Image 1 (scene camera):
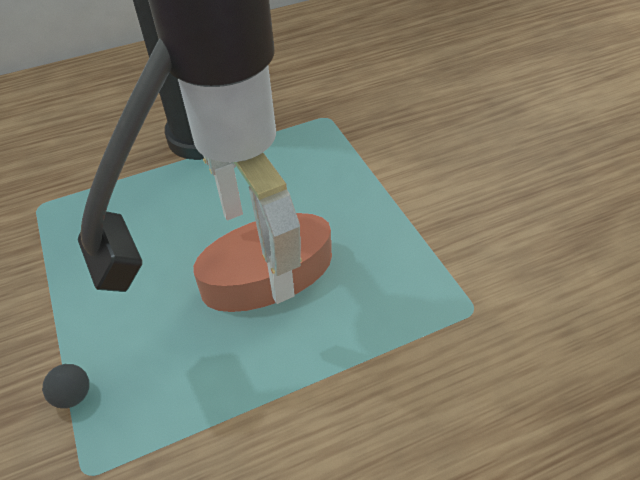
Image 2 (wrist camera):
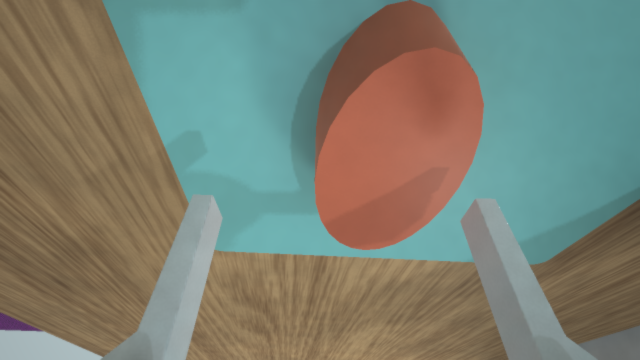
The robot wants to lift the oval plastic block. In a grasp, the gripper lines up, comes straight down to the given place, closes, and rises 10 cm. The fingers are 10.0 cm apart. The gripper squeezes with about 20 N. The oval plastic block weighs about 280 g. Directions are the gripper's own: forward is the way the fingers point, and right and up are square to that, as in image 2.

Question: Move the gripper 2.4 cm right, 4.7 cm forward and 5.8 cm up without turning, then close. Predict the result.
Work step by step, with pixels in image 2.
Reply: Open fingertips: [275, 4] and [555, 9]
Their height above the table: 1.8 cm
Way in: clear.
The fingers overlap it by 2.3 cm from their tips.
They only catch its edge, so the first finger pushes it aside.
Answer: A finger catches its edge, and pushes it aside.
